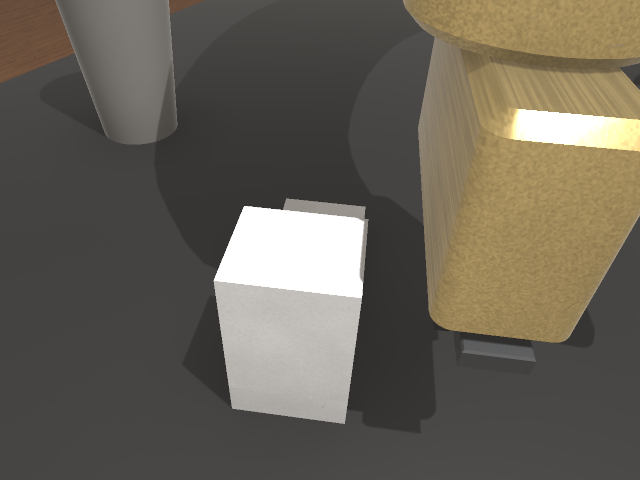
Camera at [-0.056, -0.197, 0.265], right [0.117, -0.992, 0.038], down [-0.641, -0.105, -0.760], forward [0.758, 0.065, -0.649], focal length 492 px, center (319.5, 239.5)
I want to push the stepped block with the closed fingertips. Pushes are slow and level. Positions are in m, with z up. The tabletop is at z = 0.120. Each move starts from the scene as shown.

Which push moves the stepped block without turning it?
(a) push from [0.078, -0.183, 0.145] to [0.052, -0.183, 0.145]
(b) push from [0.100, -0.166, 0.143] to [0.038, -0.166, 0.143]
(a)
